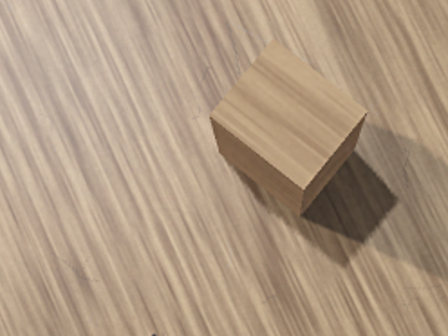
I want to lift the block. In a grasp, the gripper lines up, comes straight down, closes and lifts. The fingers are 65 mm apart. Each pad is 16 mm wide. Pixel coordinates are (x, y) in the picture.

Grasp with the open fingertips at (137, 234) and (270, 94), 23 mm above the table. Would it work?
No
